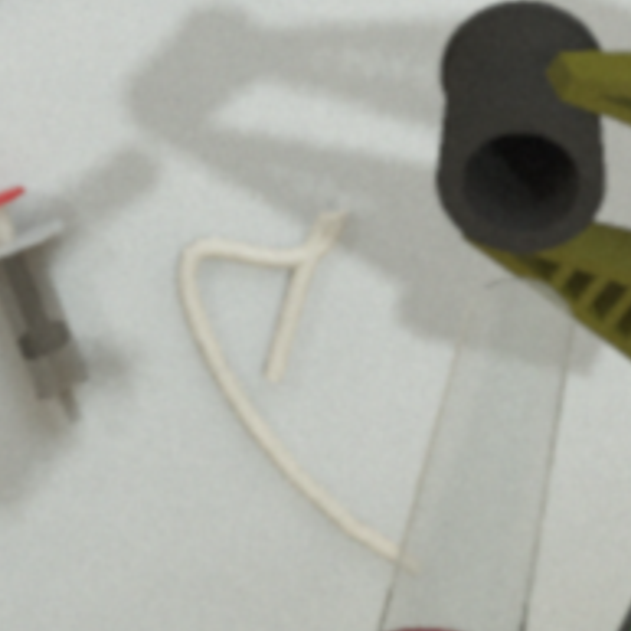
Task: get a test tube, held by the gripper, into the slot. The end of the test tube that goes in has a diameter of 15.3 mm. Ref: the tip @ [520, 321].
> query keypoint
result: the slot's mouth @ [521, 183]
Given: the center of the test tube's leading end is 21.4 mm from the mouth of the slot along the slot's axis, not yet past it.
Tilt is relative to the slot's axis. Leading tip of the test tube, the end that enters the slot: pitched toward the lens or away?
Away
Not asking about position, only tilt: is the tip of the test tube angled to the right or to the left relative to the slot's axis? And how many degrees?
Right, 6°
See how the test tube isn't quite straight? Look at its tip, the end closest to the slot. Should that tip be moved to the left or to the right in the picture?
Left
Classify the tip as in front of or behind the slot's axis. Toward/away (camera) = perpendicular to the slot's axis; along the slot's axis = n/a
Behind
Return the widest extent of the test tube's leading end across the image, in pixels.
99 px
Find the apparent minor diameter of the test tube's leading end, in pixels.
82 px
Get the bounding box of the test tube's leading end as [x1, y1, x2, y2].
[471, 279, 569, 362]
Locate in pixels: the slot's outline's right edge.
[580, 184]
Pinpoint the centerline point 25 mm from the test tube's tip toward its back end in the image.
[496, 426]
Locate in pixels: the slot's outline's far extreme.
[520, 232]
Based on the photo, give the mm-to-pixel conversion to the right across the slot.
6.8
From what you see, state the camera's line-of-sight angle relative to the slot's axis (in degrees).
31°
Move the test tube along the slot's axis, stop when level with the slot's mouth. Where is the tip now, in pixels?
[521, 237]
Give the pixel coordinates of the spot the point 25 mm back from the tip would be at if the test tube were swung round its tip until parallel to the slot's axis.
[517, 441]
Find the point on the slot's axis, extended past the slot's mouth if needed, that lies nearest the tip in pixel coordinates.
[519, 264]
